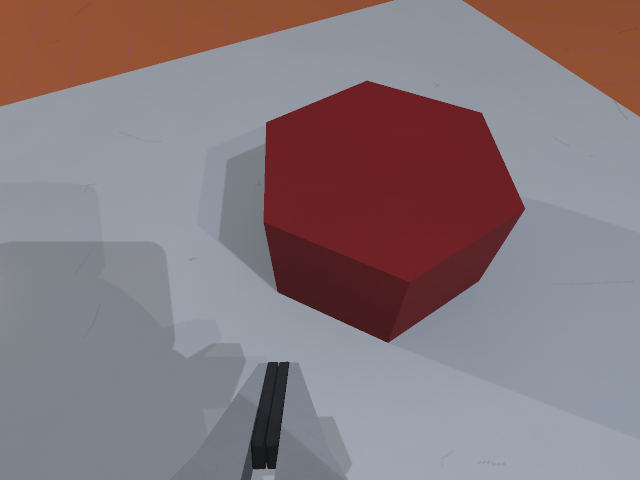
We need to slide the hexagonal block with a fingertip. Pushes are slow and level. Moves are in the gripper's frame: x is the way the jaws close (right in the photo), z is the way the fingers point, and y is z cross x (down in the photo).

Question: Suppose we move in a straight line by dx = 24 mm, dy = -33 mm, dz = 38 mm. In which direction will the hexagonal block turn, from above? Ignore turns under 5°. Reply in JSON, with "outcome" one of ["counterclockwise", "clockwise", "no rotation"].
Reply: {"outcome": "no rotation"}

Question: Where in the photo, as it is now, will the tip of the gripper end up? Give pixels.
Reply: (364, 207)

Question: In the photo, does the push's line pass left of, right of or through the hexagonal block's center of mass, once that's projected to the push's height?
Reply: Through it

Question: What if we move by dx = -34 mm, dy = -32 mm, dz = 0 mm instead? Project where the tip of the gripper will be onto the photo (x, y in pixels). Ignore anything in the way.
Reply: (120, 244)

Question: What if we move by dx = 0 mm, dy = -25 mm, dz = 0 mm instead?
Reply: (274, 272)

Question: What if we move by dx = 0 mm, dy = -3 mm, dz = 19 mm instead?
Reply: (285, 323)

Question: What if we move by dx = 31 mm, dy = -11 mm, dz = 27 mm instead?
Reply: (391, 286)

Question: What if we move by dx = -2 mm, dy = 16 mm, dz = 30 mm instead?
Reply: (283, 364)

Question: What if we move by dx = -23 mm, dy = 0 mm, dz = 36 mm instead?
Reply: (218, 310)
